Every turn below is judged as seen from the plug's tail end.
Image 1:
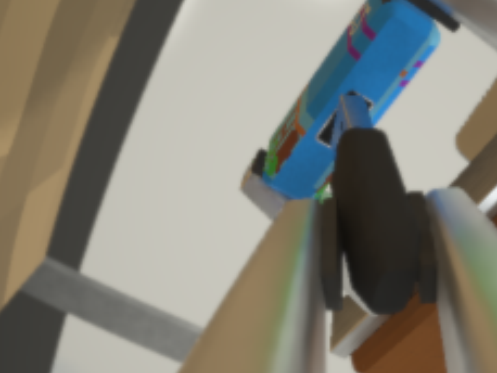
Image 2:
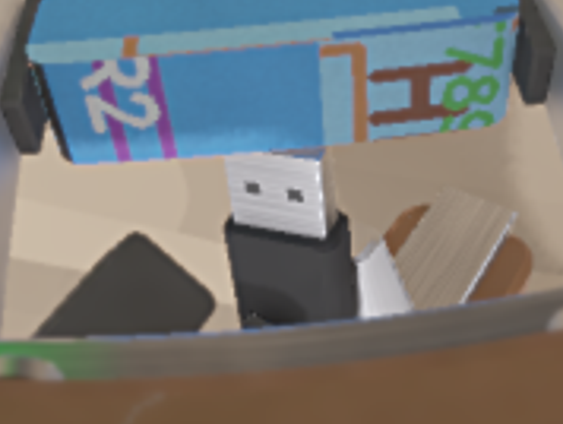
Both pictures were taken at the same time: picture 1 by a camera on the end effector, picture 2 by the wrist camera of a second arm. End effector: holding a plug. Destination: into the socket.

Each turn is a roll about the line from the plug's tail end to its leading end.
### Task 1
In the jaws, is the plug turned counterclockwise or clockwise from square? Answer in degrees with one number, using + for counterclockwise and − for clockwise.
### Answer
-15

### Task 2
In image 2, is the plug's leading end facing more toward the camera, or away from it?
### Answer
toward

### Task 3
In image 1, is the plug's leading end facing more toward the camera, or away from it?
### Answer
away
